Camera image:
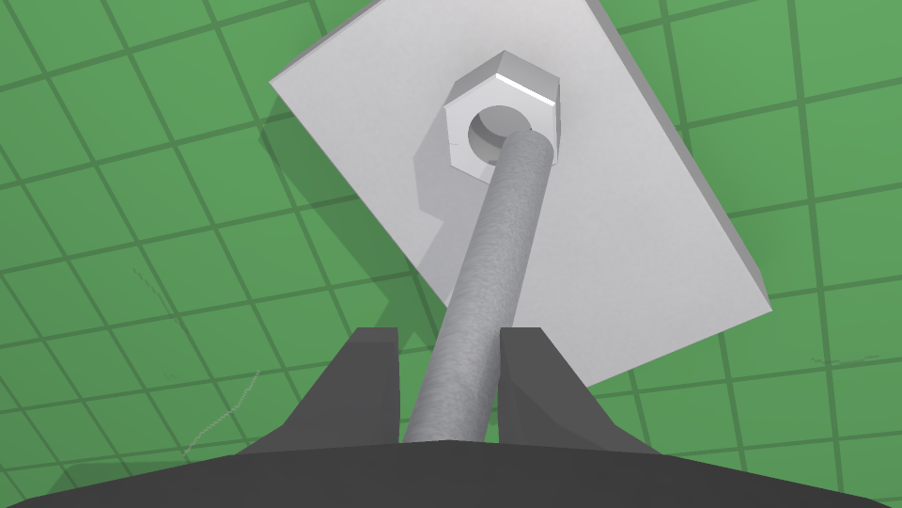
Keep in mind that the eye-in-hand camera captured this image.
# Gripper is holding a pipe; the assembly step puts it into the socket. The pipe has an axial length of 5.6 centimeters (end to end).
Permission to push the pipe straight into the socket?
No. Tilt the pipe's tail end 2° to the right and 10° toward the viewer, pivoting on its tip. Shift the pipe 0.4 cm to the left. Then push it straight in.
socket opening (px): [500, 136]
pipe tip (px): [527, 152]
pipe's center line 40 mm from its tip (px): [459, 386]
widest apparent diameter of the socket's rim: 65 px
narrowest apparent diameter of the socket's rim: 60 px
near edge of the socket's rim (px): [507, 106]
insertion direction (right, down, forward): [0.16, -0.51, 0.85]
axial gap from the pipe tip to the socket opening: 0.3 cm
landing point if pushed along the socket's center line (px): [529, 142]
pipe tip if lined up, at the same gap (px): [497, 146]
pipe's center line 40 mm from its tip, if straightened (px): [491, 337]
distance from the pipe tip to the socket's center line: 0.4 cm
